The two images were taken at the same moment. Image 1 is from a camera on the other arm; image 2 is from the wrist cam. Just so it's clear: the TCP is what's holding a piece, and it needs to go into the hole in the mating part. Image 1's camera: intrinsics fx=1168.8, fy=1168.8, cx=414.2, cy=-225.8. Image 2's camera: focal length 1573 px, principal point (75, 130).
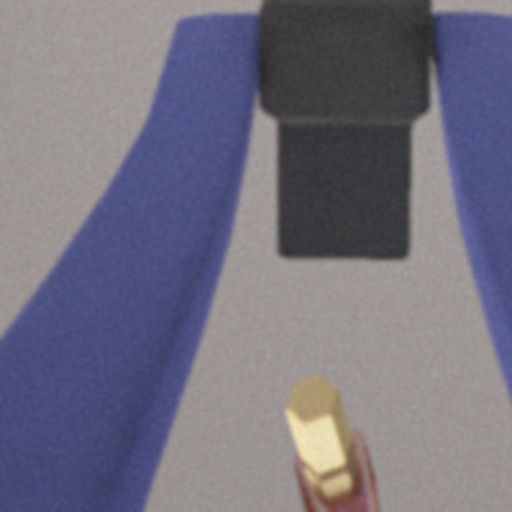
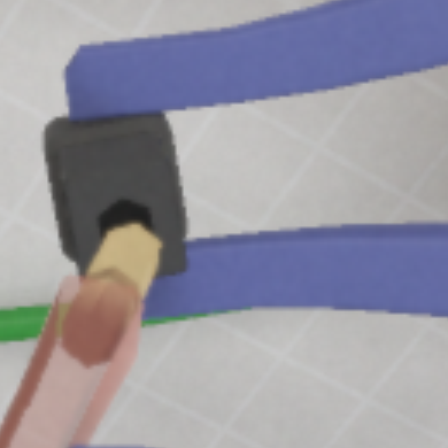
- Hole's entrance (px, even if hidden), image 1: (346, 227)
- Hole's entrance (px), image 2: (125, 226)
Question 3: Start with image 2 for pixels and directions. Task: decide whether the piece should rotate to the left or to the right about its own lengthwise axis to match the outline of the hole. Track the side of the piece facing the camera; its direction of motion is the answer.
Left
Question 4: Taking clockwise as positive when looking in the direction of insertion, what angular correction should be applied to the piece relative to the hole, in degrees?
-15.7°
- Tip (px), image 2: (133, 248)
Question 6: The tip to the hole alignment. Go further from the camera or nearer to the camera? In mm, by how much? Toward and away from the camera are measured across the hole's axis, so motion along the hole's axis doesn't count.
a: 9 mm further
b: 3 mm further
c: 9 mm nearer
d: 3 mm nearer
b
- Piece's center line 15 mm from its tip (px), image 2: (90, 338)
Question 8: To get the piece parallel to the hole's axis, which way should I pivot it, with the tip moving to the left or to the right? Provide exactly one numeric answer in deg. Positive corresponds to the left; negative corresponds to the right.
19.7
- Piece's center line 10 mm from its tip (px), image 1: (330, 457)
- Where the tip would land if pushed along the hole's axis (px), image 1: (312, 226)
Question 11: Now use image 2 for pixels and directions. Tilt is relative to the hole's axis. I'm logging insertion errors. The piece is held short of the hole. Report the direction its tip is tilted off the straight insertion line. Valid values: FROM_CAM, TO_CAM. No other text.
TO_CAM
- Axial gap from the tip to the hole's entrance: 18 mm
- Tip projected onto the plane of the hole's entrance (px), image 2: (120, 196)
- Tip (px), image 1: (311, 398)
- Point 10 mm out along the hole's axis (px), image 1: (345, 323)
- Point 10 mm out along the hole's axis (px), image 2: (133, 255)
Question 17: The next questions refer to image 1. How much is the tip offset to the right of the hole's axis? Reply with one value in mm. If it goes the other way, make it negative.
-3
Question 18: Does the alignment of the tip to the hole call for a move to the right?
Yes
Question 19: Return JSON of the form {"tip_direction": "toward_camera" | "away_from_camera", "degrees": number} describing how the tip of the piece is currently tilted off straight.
{"tip_direction": "toward_camera", "degrees": 18.7}
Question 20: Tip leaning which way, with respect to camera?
Toward the camera.
